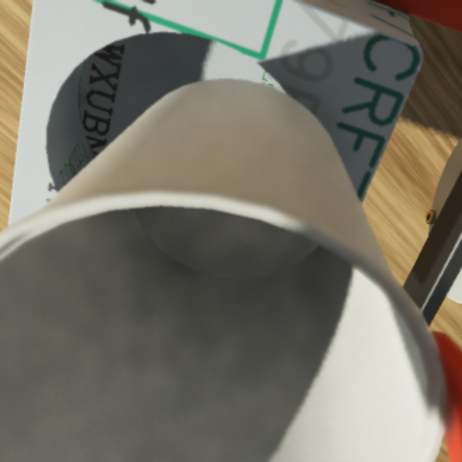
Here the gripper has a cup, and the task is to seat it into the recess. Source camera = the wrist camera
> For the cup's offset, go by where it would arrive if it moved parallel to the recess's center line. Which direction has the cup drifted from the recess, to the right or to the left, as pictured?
It has drifted to the right.
